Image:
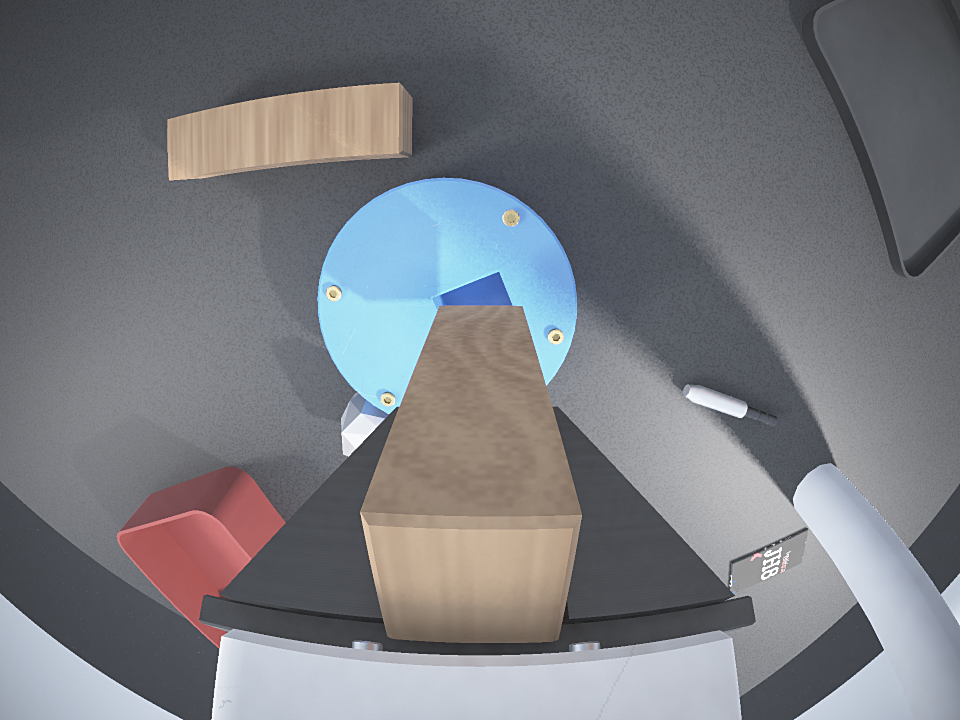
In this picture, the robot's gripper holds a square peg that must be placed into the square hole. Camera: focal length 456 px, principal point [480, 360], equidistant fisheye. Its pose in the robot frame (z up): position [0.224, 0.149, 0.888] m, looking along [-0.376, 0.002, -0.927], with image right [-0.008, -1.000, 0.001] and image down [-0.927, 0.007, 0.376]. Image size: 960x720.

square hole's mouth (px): [478, 317]
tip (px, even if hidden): [481, 343]
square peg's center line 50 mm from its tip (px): [478, 407]
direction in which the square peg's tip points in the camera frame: [0.01, -0.36, 0.93]
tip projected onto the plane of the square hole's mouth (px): [480, 323]

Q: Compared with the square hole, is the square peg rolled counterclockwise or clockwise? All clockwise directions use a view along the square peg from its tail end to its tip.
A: clockwise

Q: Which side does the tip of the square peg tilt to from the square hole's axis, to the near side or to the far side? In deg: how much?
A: far side, 1°

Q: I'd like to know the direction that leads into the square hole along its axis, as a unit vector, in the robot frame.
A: [0.00, 0.00, -1.00]

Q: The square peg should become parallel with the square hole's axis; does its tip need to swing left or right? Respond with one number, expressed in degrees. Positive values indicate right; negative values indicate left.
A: -1

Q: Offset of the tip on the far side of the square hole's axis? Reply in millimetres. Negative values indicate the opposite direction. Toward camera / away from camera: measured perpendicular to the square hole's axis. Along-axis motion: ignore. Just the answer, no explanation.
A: +2.4

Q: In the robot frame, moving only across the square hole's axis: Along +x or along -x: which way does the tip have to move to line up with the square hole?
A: +x

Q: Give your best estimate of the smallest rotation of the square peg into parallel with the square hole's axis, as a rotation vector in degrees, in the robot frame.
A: [1, -1, 0]
